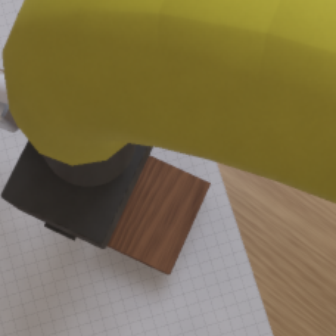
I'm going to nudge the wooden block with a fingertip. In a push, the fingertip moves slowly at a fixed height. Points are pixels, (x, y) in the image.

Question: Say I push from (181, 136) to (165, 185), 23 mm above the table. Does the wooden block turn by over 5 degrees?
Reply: No
